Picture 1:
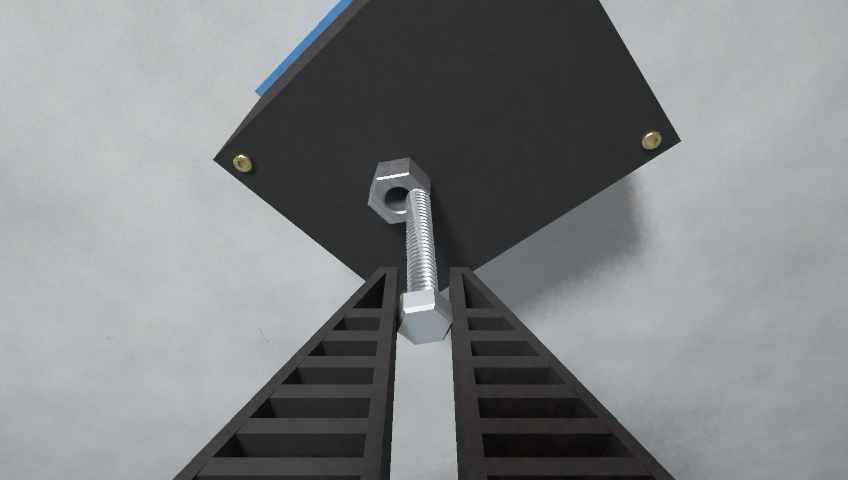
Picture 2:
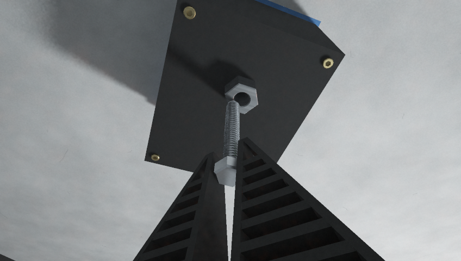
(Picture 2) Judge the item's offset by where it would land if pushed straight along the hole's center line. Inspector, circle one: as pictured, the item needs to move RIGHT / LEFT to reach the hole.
Right

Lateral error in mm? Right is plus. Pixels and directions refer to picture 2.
-3.9 mm

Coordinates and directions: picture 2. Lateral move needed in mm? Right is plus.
3.9 mm

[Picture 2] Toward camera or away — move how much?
2.8 mm toward the camera.

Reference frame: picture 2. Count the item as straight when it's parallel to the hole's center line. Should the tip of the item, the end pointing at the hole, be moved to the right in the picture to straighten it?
No
